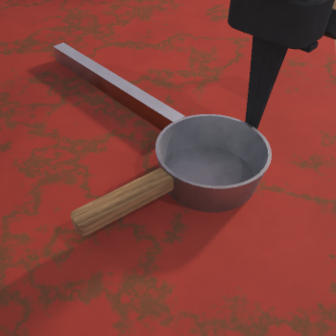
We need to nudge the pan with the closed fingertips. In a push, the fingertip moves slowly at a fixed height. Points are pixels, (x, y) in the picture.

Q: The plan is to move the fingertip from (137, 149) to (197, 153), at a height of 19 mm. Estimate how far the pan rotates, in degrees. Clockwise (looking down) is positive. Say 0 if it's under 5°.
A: 22
